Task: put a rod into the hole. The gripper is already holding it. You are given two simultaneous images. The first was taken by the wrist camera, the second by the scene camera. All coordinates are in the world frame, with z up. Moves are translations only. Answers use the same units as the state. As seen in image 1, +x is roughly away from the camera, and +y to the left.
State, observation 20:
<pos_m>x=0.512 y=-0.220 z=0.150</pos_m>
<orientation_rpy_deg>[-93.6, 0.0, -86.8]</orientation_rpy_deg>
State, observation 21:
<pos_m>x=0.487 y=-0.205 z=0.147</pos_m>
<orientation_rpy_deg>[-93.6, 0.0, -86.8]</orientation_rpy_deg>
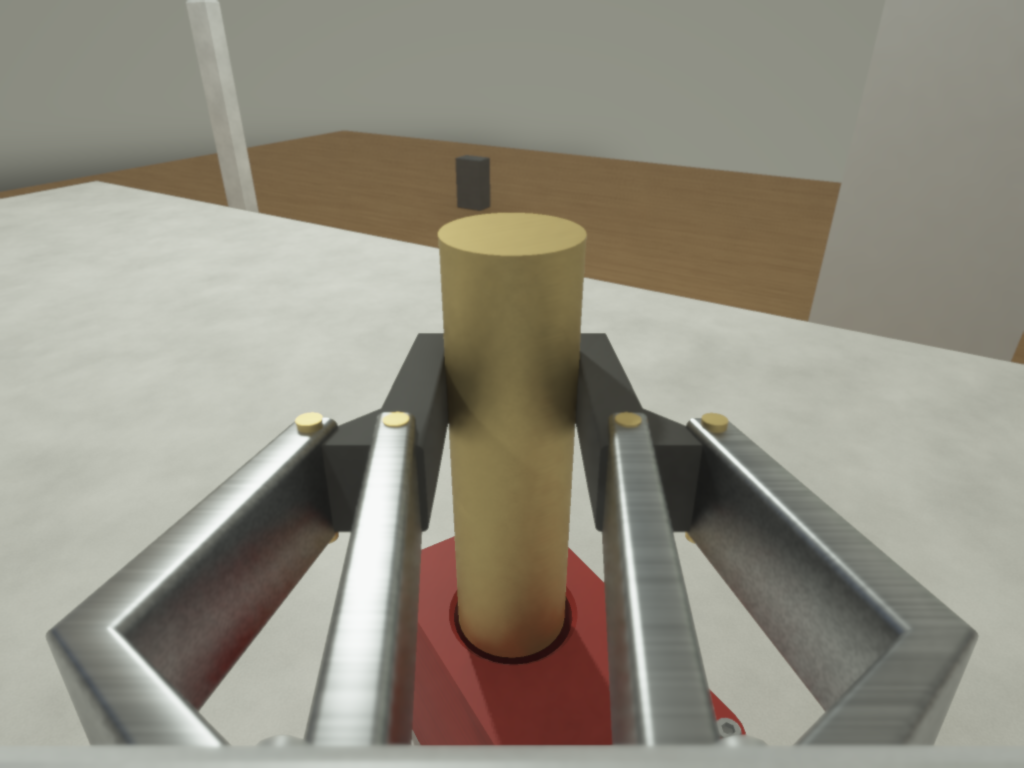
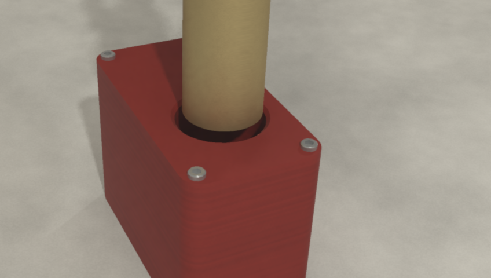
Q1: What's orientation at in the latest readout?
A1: [-93.6, 0.0, -86.8]
